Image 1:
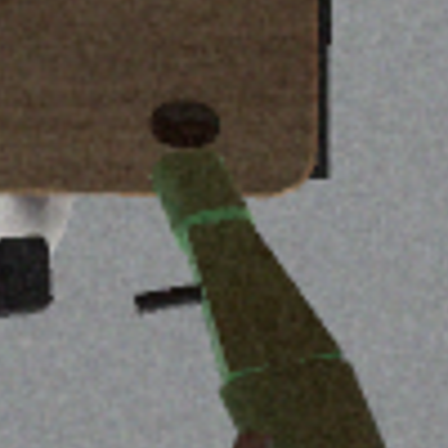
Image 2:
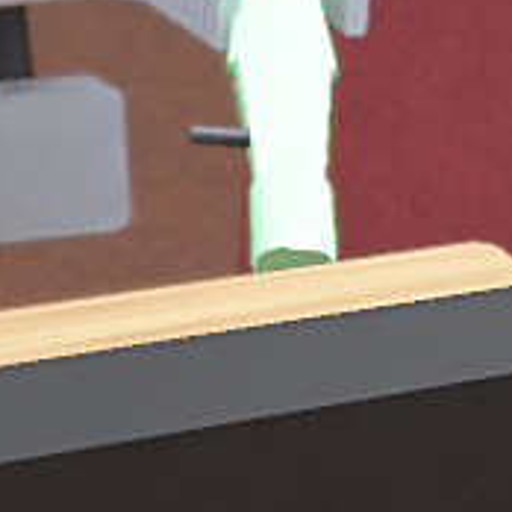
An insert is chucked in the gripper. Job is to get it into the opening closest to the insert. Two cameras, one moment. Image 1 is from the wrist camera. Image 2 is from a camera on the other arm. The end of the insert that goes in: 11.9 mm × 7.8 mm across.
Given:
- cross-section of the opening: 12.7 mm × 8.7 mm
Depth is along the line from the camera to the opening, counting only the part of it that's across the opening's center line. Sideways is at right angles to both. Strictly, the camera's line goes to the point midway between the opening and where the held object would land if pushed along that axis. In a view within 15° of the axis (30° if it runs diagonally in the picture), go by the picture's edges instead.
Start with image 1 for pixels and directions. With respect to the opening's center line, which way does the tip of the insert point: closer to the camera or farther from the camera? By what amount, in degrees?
closer, 6°

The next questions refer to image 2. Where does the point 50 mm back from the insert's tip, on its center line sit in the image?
(281, 65)

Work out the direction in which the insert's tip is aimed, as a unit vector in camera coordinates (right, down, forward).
[0.07, 0.68, -0.73]

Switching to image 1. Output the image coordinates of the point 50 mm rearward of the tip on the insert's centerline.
(289, 387)

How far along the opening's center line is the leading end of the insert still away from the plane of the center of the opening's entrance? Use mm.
25.4 mm

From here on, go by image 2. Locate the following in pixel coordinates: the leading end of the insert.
(294, 268)

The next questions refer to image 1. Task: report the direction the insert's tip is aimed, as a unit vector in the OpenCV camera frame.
[-0.28, -0.44, 0.86]

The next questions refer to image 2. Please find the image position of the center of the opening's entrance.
(352, 352)

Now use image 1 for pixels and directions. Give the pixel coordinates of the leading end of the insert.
(186, 170)

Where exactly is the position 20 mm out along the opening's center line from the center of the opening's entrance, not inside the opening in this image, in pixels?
(172, 164)

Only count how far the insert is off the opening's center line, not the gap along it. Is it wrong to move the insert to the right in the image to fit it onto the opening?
Yes

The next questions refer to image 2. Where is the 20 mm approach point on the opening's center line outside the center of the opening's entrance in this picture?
(291, 281)

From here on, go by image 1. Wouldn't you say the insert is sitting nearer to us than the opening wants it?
Yes

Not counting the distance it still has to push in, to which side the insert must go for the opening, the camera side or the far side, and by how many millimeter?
To the far side, 2.1 mm.

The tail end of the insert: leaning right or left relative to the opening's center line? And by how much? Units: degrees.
right, 22°

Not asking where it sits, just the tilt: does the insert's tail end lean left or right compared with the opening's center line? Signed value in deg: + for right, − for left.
22

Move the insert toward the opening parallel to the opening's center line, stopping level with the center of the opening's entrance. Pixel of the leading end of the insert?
(201, 117)

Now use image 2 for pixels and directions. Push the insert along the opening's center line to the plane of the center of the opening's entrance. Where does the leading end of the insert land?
(371, 357)

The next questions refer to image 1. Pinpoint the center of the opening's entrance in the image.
(184, 124)
